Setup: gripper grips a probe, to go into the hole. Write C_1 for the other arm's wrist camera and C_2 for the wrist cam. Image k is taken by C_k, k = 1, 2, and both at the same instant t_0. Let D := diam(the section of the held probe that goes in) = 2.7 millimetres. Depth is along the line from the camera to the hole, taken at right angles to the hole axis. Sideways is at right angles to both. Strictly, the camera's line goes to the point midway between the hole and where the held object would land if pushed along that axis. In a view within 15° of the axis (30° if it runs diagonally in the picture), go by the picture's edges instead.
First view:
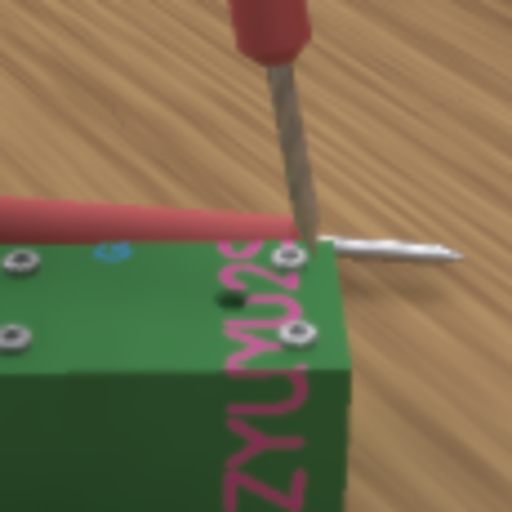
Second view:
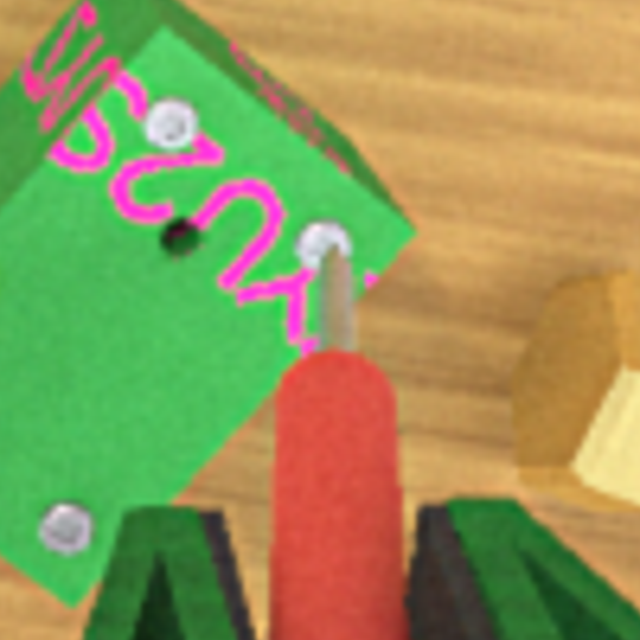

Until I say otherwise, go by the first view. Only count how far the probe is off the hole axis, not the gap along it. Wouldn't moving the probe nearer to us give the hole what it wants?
No
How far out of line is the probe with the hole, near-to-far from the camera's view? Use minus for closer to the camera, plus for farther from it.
-5 mm
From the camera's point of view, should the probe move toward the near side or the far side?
Toward the far side.
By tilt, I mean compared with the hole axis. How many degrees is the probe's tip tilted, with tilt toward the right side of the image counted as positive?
11°
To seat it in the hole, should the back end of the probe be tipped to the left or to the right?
right
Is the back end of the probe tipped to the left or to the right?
left
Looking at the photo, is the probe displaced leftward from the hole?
No
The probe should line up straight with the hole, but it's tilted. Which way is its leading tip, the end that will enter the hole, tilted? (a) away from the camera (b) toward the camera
b
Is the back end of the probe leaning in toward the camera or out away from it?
away
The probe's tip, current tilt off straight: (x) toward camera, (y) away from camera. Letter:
x
